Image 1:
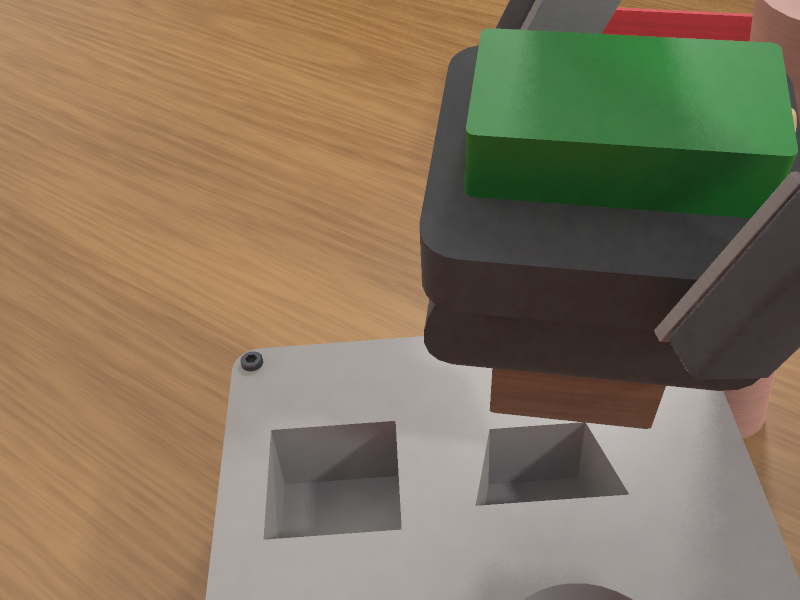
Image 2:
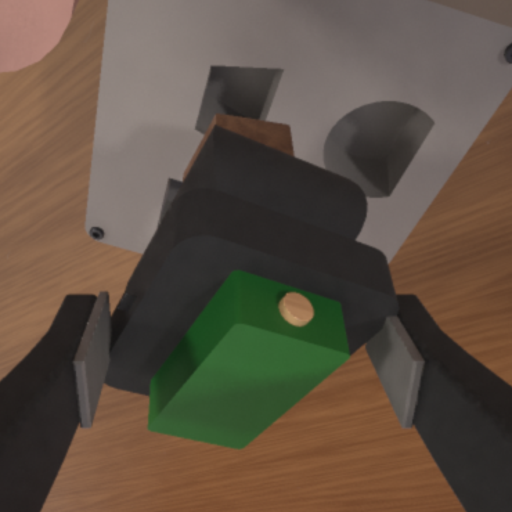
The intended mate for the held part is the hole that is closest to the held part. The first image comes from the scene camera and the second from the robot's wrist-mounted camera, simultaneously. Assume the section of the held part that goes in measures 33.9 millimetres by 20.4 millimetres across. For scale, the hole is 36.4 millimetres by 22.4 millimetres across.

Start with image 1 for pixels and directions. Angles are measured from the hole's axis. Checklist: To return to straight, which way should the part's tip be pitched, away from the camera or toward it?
The tip should be pitched 9° toward the camera.
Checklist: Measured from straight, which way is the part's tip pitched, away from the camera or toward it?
The tip is pitched 9° away from the camera.
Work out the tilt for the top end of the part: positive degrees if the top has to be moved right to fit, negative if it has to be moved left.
-2°
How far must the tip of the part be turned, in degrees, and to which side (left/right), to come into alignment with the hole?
2 degrees, right
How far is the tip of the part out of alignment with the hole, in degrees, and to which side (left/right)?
2 degrees, left
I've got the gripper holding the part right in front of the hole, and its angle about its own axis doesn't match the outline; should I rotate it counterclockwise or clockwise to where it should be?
Rotate it 12° counterclockwise.
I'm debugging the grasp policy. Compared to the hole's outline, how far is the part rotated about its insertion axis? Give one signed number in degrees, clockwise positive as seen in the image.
12°
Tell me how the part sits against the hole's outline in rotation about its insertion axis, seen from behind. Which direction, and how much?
Clockwise, 12 degrees
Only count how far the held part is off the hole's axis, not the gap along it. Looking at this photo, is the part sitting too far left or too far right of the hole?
It's sitting too far right.
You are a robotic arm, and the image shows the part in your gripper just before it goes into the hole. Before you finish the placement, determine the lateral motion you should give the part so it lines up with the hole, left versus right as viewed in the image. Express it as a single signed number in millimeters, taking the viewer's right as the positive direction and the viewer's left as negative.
-4.1 mm
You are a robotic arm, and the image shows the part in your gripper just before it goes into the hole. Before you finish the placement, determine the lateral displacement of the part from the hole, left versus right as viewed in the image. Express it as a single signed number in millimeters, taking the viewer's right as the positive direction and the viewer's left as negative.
+4.1 mm
